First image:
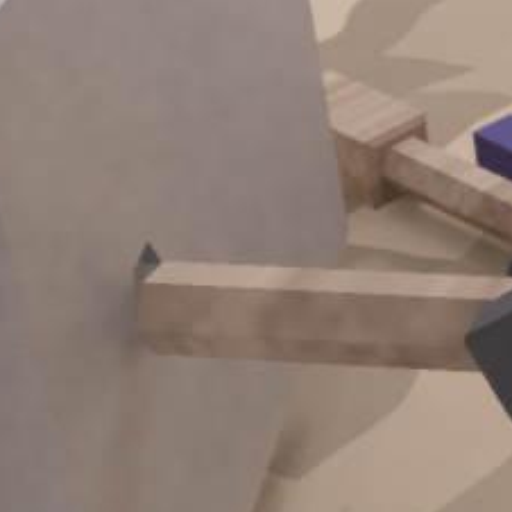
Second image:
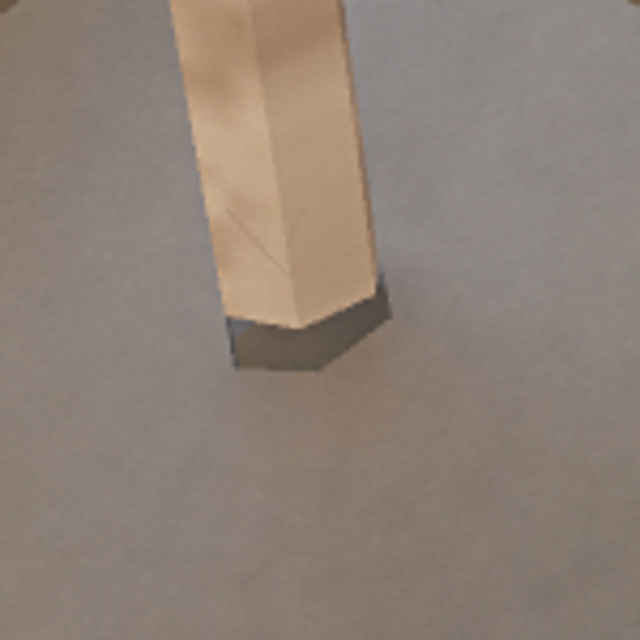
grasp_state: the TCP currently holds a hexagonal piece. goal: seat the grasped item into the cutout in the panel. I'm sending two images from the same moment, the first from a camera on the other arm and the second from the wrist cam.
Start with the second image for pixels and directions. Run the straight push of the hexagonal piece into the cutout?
Not yet. Tilt the hexagonal piece's rear end 8 degrees to the left and 4 degrees toward the viewer, pivoting on its tip. Turn it 6 degrees anticlockwise, as seen from its rear end. Shift the hexagonal piece 1.5 mm toward the viewer. Then slide it straight in.
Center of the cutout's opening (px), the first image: x=149, y=291
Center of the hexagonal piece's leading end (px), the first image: x=158, y=307
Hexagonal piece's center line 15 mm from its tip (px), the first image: x=316, y=315
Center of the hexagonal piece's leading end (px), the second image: x=301, y=280
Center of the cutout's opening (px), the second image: x=307, y=314
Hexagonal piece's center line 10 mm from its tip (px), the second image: x=271, y=88
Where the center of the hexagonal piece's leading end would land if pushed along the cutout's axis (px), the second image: x=305, y=294
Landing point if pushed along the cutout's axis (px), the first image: x=149, y=308
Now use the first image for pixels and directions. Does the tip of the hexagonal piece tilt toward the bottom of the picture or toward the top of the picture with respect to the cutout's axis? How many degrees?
5 degrees up
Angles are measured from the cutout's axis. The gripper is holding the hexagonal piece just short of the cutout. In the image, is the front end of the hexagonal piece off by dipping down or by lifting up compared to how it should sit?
up
